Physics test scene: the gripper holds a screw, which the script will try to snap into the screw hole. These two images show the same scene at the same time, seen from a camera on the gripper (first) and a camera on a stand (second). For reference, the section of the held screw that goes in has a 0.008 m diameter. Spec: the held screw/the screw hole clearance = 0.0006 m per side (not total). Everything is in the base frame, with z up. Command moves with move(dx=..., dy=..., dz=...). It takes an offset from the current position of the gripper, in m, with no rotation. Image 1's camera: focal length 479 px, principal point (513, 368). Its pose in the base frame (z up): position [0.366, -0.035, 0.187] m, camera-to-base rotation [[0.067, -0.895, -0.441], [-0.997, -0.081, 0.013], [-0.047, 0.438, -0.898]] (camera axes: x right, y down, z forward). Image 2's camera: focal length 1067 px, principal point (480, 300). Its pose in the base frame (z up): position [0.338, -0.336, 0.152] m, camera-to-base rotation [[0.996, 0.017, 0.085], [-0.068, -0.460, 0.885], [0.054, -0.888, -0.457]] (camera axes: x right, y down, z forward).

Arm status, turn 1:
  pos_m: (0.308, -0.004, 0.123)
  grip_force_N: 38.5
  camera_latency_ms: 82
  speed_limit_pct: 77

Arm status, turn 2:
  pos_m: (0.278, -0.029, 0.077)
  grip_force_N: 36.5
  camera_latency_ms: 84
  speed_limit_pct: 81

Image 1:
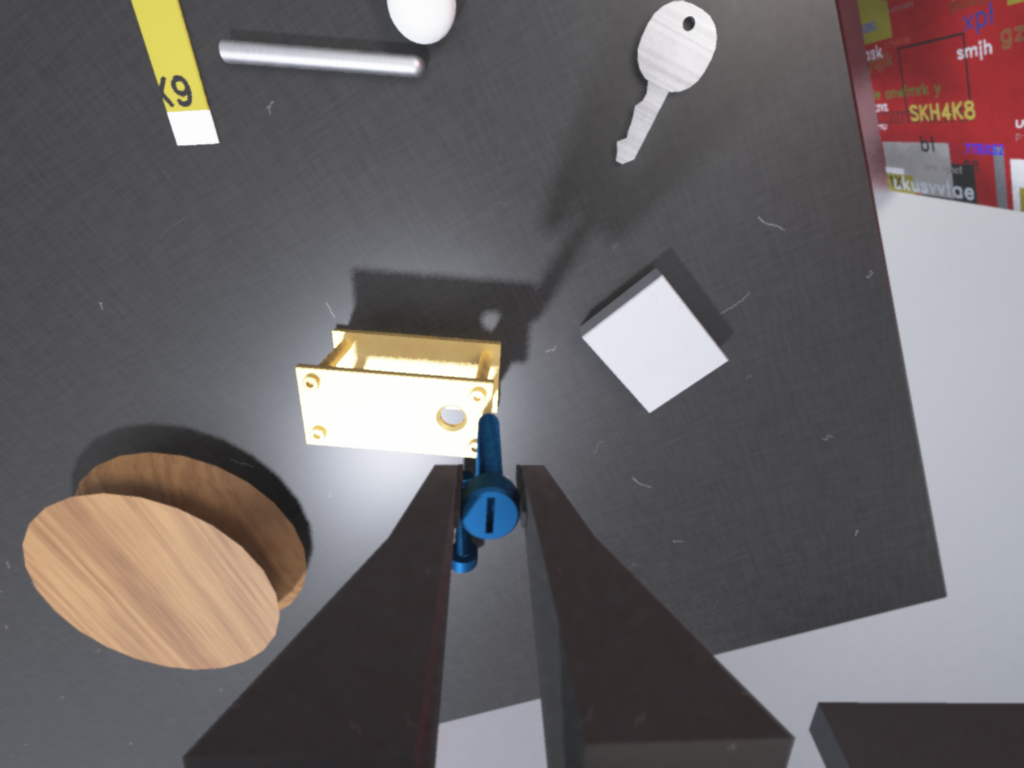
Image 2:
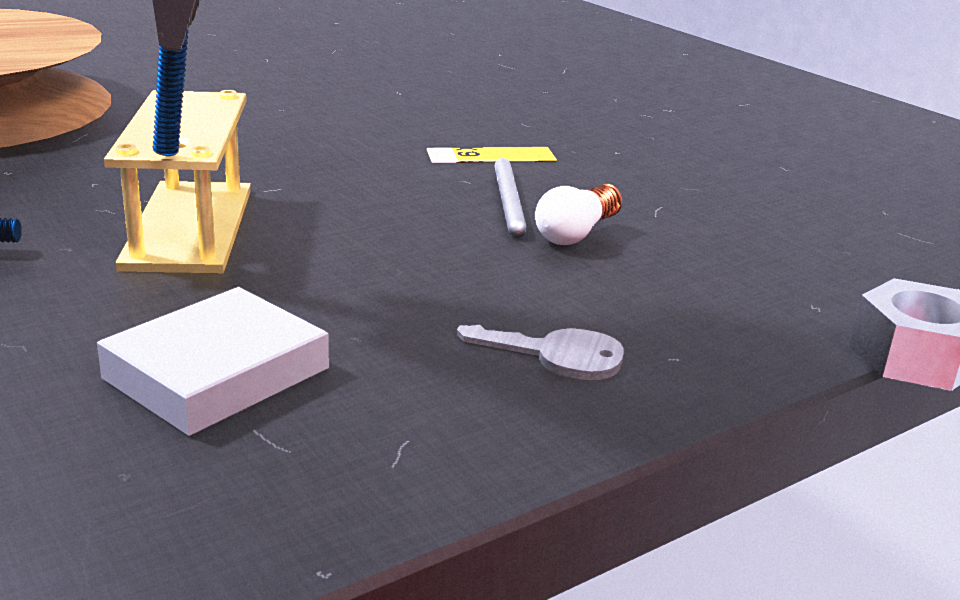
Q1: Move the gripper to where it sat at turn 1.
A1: move(dx=0.030, dy=0.025, dz=0.046)
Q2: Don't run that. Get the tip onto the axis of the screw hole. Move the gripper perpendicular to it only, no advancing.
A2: move(dx=-0.001, dy=0.014, dz=0.000)
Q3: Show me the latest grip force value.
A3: 36.5 N
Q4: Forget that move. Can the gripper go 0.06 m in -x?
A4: move(dx=-0.060, dy=0.000, dz=0.000)
